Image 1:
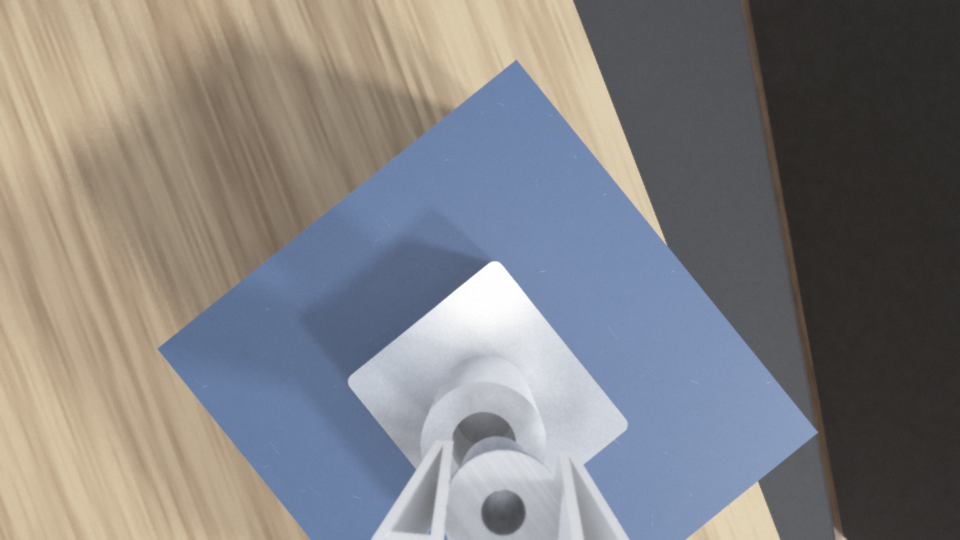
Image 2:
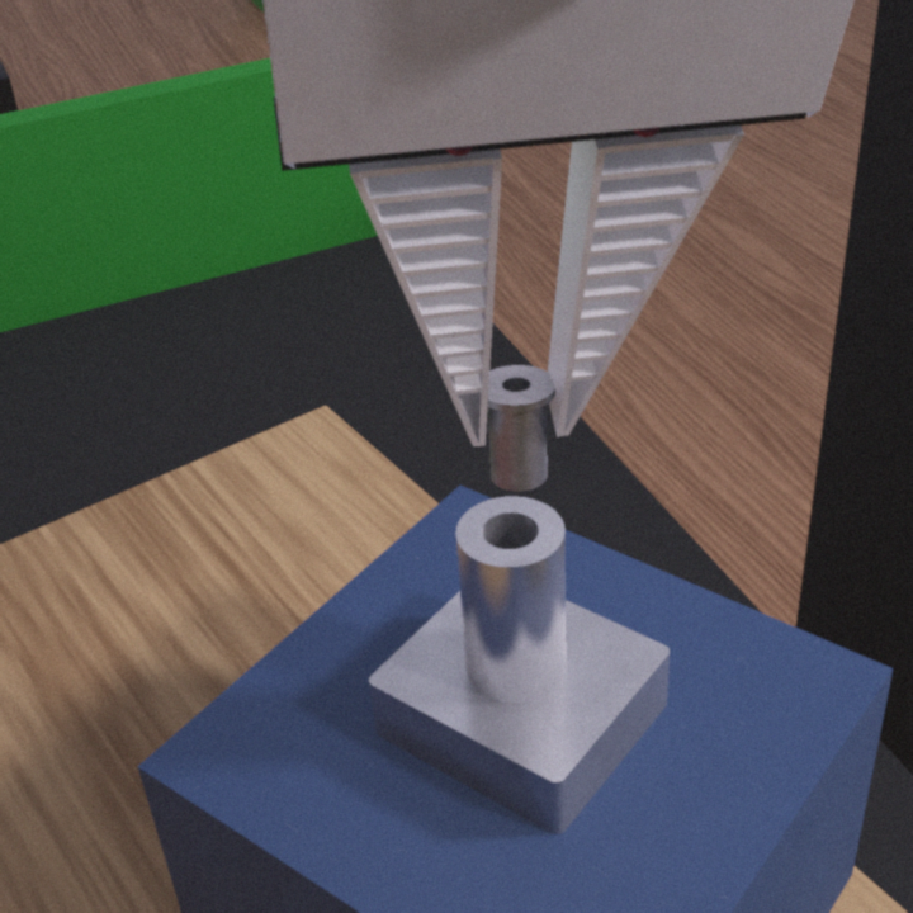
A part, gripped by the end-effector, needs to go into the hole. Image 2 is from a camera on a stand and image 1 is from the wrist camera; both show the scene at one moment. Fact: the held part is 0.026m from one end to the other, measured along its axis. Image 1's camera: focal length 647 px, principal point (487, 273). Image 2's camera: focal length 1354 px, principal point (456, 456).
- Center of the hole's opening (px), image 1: (483, 444)
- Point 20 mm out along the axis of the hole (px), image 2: (507, 469)
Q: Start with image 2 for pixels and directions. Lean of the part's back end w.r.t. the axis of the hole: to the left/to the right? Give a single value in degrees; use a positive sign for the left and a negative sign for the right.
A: -0.3
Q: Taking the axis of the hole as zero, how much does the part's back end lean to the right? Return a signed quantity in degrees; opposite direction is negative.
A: 0.3
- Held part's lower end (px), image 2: (519, 475)
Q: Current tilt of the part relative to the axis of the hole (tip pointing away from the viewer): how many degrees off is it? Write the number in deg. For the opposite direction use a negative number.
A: -4.1
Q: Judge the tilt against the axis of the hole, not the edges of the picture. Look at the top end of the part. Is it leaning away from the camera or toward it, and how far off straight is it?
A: Away from the camera, 4.1 degrees
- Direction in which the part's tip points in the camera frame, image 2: [0.05, 0.84, 0.54]
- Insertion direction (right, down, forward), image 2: [0.06, 0.80, 0.60]
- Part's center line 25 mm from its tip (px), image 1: (503, 510)
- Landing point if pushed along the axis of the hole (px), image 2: (520, 530)
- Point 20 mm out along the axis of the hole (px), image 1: (483, 471)
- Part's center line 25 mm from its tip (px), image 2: (516, 388)
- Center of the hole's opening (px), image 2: (510, 530)
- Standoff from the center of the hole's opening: 18.0 mm
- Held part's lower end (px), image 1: (496, 472)
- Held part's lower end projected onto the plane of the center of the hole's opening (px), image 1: (495, 448)
